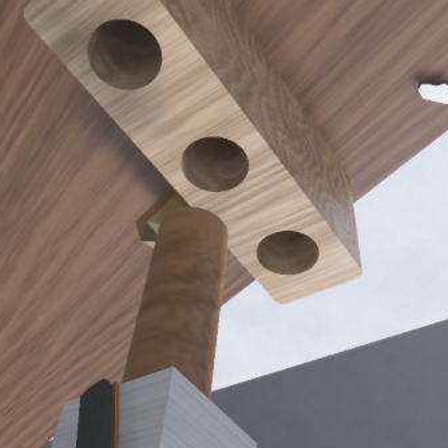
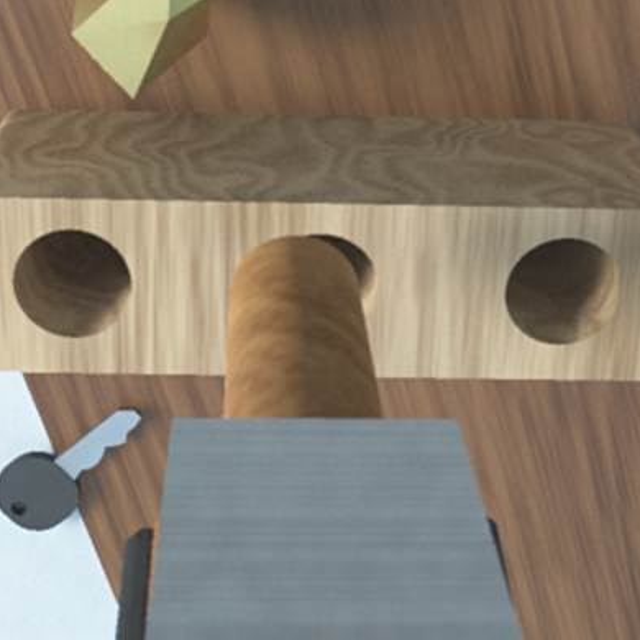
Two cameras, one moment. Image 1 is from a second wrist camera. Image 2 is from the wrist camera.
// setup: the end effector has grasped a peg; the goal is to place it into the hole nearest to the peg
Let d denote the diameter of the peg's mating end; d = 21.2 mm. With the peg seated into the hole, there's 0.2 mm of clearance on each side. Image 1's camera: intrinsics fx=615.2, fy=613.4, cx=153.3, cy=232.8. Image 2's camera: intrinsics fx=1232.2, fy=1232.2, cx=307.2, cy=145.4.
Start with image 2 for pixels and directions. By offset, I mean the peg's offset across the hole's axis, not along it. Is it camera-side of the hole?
Yes.
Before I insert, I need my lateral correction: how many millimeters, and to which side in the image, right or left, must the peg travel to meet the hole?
4 mm, right
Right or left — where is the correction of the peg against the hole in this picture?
Right
